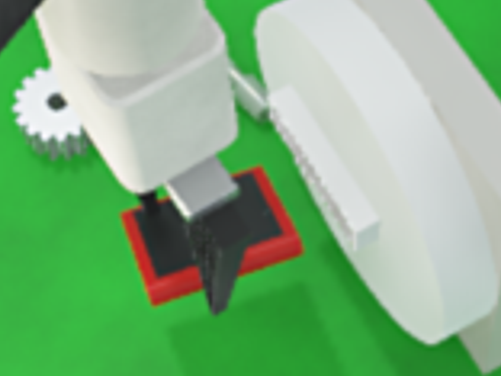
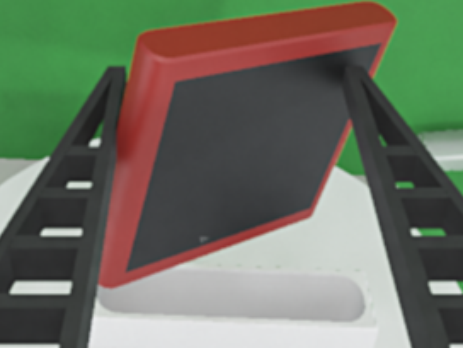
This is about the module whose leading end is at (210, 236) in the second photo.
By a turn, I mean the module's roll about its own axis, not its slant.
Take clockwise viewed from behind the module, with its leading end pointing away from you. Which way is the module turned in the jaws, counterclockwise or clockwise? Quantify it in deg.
32 degrees counterclockwise
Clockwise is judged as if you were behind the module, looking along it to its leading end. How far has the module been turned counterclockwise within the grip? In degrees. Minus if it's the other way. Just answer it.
32
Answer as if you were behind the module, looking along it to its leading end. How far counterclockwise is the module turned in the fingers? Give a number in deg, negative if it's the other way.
32
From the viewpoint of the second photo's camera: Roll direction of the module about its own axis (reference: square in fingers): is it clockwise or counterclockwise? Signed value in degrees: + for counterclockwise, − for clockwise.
32
